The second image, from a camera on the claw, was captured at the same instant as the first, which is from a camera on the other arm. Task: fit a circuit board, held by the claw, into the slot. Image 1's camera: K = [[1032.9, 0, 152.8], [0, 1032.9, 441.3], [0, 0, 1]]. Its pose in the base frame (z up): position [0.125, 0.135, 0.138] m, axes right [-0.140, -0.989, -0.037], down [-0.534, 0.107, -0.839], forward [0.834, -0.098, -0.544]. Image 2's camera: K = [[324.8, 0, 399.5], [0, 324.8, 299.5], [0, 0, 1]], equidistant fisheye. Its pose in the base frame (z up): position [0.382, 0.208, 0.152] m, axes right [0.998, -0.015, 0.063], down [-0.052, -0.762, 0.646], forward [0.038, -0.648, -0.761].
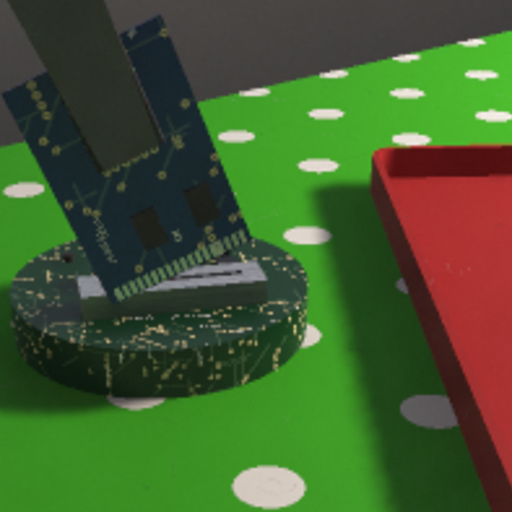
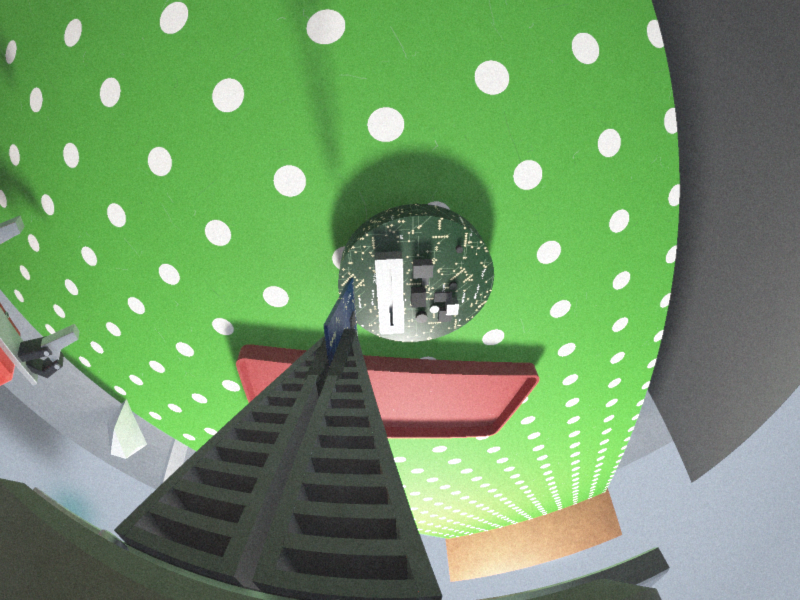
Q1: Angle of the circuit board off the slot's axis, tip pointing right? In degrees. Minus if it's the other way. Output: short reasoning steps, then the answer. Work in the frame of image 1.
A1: Tip at (181, 271)
30 mm back along its center line: (133, 169)
If it were straight, that would be at (178, 154)
The difference has a component of 45.3 px left
At about 4.22 px/mm, that's 45.3 / 4.22 = 10.7 mm
Its rear end leans asin(10.7 / 30) = 21° that way, so its tip points right
Final answer: 21
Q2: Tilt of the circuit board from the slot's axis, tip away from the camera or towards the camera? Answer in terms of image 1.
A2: away
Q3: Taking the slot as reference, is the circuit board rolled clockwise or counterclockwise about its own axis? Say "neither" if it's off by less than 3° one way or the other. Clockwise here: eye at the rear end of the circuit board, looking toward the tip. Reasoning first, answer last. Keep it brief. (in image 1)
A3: Across its tip, its midline runs from (112, 304) to (251, 239)
Matched to the slot, that would run from (112, 304) to (251, 239)
So it's rolled about 0°
Final answer: neither
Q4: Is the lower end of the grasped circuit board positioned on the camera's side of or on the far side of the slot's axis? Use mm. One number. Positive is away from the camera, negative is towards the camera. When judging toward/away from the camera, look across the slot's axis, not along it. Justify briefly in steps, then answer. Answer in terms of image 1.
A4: Image 1: tip at (181, 271), slot at (171, 278)
Image 2: tip at (354, 314), slot at (390, 299)
Let g be the gap along the axis, d the offset away from image 1's camera, and s the offset to the right in image 1
s ≈ 2.7 mm
In image 1 it looks 1.6 mm out along the axis: 0.91 g + 0.41 d = 1.6
In image 2 it looks -18.6 mm across the axis (right is positive): 0.99 d - 0.16 s = -18.6
Solving: g = 10.0 mm, d = -18.4 mm
Final answer: -18.4
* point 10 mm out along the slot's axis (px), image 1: (170, 244)
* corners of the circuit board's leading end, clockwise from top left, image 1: (111, 302), (251, 237), (252, 240), (112, 305)
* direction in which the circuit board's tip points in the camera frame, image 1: [0.39, 0.71, 0.58]
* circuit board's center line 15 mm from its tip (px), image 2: (350, 326)
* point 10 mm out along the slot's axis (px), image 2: (391, 312)
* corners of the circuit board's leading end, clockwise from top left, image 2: (350, 277), (353, 277), (359, 348), (356, 348)
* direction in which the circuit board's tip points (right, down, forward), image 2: [0.00, -0.32, 0.95]
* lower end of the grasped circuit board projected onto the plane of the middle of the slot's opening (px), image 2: (355, 301)
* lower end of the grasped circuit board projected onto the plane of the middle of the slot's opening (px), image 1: (182, 307)
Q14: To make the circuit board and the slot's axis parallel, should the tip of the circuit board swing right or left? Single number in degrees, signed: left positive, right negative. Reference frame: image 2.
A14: 4
